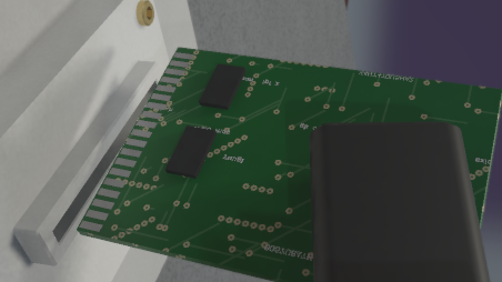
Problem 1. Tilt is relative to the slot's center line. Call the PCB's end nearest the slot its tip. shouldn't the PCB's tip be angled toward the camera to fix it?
yes

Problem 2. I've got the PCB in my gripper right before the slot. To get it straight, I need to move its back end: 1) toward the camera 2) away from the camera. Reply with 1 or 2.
2

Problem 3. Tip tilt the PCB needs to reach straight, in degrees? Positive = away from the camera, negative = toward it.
-4°

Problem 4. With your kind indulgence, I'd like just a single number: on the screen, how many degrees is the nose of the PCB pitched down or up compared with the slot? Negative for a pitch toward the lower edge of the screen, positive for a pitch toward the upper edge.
+4°

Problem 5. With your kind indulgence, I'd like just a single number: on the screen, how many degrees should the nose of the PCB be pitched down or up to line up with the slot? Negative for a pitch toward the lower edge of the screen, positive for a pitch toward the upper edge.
-4°

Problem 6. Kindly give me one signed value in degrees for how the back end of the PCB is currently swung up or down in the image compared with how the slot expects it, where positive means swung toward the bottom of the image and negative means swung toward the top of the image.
+4°

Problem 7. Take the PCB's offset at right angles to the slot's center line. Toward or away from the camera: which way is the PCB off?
Toward the camera

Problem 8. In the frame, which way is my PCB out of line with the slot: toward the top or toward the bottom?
top

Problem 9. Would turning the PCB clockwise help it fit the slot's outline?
Yes.

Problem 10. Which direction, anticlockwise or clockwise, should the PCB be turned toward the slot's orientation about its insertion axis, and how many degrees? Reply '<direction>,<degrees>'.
clockwise,13

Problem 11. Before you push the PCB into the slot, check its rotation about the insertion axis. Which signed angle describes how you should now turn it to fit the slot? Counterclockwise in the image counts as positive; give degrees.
-13°
